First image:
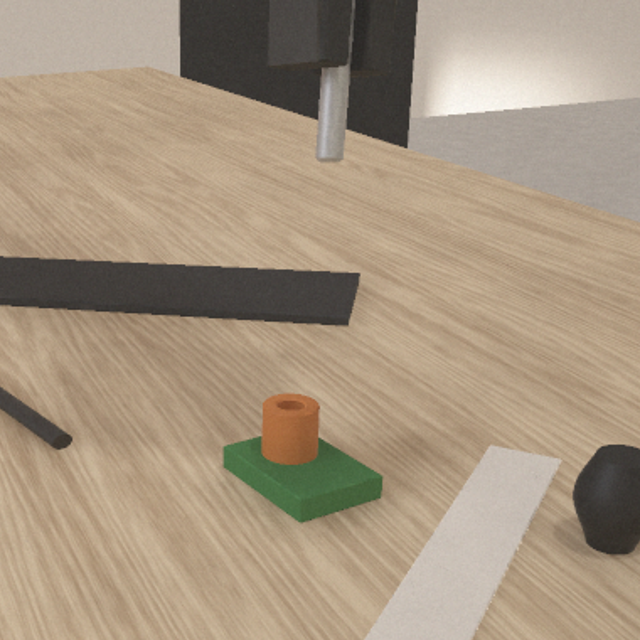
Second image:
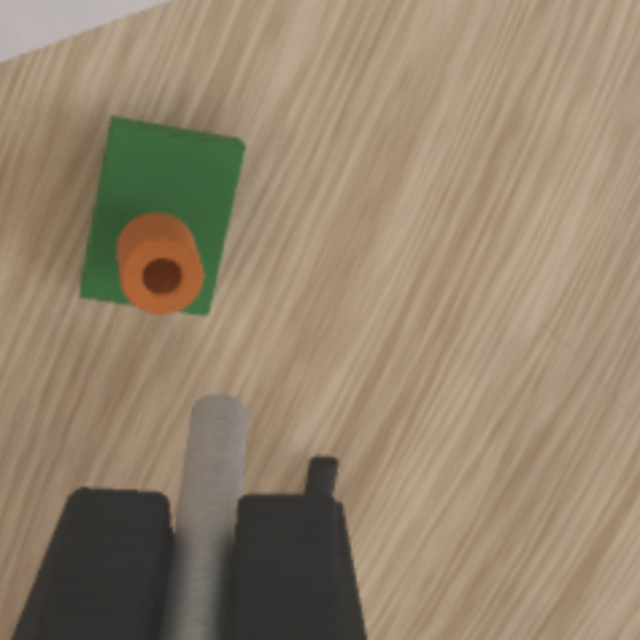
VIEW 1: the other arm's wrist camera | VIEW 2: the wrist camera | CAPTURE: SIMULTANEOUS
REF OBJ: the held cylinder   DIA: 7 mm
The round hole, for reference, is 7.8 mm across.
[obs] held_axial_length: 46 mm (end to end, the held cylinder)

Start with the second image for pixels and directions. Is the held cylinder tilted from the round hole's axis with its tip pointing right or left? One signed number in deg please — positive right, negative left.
13
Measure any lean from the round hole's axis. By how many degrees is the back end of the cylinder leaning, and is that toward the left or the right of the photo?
13°, toward the left.
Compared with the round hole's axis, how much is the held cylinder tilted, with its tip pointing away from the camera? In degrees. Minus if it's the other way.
-5
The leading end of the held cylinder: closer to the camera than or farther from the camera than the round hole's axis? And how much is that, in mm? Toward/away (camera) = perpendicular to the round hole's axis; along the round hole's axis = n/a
closer, 11 mm
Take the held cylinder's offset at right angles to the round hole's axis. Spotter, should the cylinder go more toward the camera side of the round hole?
No
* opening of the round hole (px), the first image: (291, 404)
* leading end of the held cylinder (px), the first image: (329, 162)
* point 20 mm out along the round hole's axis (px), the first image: (293, 338)
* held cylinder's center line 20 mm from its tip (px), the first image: (335, 80)
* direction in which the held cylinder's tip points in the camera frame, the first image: [-0.04, 0.98, 0.17]
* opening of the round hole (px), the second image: (162, 277)
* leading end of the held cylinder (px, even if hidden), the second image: (219, 410)
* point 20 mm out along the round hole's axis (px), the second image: (171, 321)
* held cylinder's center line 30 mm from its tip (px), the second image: (201, 585)
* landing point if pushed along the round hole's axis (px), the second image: (167, 223)
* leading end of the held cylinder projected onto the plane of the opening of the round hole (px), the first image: (318, 417)
